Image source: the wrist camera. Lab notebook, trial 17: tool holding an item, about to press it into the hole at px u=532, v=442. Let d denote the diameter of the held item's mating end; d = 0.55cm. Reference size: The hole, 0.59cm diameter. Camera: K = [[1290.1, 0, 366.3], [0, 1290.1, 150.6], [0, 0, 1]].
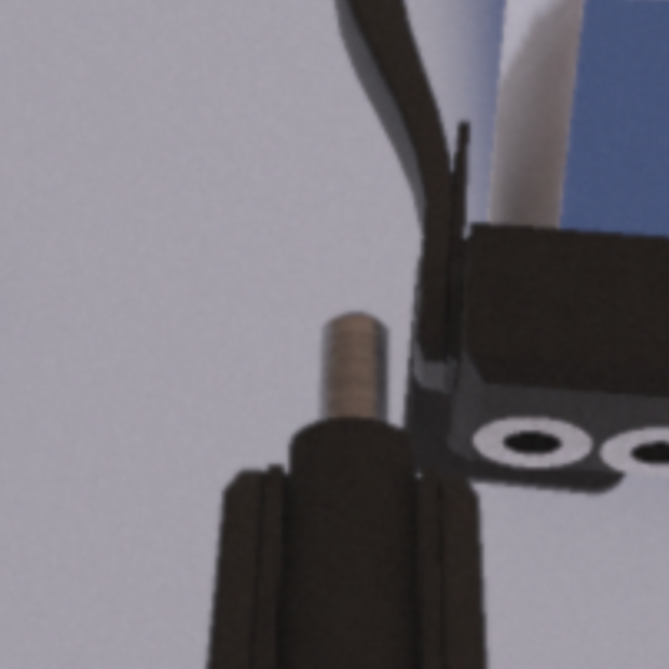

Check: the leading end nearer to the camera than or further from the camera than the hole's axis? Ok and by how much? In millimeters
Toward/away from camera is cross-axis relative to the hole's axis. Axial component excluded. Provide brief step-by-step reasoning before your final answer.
Leading end at (355,324), hole at (532,442)
Gap along the axis ≈ 2.6 mm
Pushed straight in, it lands at (358,296)
Its miss has a component of 135.3 px nearer to the camera
Scale that way ≈ 5.07 px/mm
Offset = 135.3 / 5.07 = 26.7 mm
Answer: nearer, 26.7 mm

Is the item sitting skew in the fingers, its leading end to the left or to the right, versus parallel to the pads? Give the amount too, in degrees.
0°

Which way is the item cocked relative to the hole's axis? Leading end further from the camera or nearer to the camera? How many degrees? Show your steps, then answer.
Leading end at (355,324)
20 mm back along its center line: (349,563)
If it were straight, that would be at (331,572)
The difference has a component of 8.0 px nearer to the camera
At about 4.77 px/mm, that's 8.0 / 4.77 = 1.7 mm
Its rear end leans asin(1.7 / 20) = 5° that way, so its leading end points further from the camera
Answer: further, 5°

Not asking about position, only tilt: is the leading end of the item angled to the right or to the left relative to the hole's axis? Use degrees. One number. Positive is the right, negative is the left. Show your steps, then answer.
Leading end at (355,324)
20 mm back along its center line: (349,563)
If it were straight, that would be at (331,572)
The difference has a component of 19.2 px to the right
At about 14.09 px/mm, that's 19.2 / 14.09 = 1.4 mm
Its rear end leans asin(1.4 / 20) = 4° that way, so its leading end points to the left
Answer: -4
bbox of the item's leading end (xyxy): [331, 311, 379, 337]
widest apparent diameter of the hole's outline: 61 px
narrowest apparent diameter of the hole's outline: 25 px
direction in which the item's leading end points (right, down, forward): [0.01, -0.75, 0.66]
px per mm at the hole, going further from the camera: 4.3
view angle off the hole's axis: 66°
